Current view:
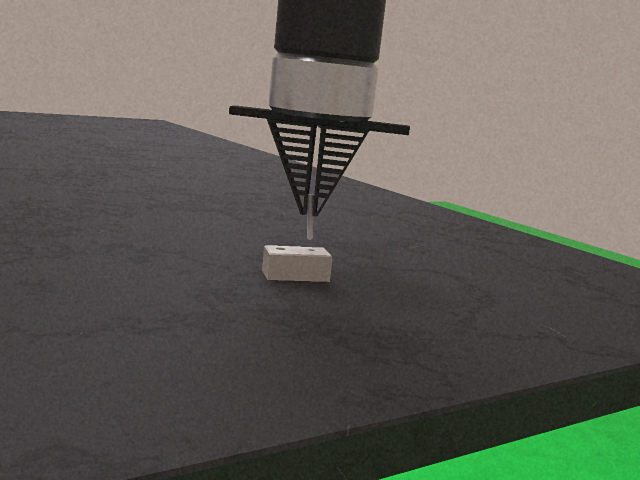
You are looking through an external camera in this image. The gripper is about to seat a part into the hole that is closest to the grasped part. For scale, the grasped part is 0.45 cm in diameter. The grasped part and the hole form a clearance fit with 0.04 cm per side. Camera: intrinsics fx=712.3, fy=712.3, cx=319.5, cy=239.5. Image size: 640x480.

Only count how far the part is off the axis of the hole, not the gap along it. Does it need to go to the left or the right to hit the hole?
right
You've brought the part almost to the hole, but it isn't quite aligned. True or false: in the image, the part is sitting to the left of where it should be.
True
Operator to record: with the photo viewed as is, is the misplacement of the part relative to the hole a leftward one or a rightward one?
Leftward
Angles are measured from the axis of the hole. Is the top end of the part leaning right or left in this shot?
Left.
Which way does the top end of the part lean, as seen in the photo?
Left
